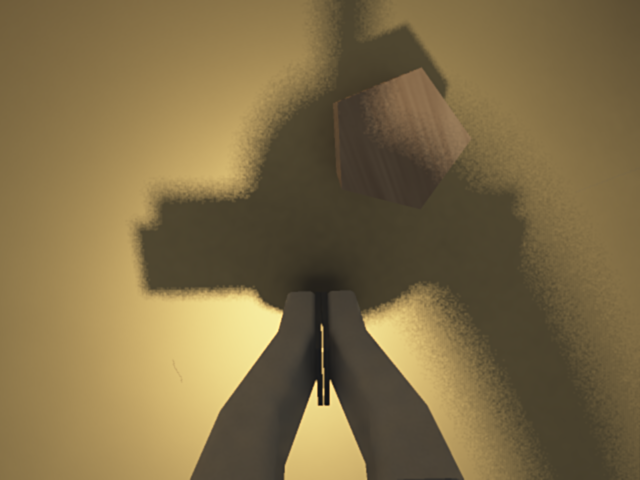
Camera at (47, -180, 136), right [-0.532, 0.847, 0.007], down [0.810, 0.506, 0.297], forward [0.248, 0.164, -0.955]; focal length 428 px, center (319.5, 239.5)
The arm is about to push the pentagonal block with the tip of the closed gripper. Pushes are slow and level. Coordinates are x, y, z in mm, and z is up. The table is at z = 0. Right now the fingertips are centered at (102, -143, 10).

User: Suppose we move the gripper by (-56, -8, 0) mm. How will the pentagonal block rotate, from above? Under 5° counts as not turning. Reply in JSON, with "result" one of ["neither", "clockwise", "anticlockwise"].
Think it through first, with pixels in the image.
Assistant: The push goes from (321, 319) to (401, 158).
In the image, it goes mostly up.
The center of mass is at (388, 138).
The push's line passes right of the center of mass.
Pushing up, right of the center of mass, turns it counterclockwise.
Answer: {"result": "anticlockwise"}
